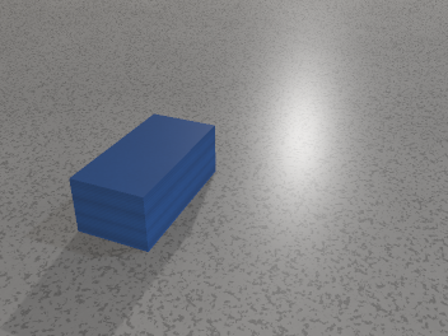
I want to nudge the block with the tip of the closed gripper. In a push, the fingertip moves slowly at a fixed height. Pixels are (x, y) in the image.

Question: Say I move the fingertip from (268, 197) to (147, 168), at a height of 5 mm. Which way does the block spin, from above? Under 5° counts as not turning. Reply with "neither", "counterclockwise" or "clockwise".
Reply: counterclockwise
